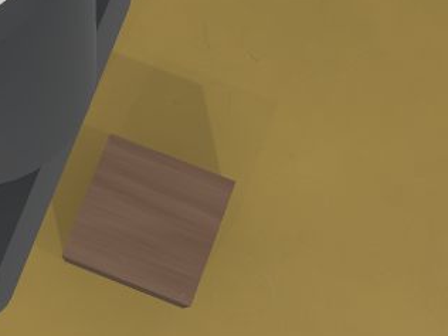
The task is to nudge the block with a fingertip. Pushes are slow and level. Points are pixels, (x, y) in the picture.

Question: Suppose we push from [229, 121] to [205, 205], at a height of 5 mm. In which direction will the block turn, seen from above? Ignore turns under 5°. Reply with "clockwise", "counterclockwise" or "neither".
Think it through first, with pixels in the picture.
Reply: In the picture, it goes mostly down.
The center of mass is at [147, 222].
The push's line passes right of the center of mass.
Pushing down, right of the center of mass, turns it clockwise.
Answer: clockwise
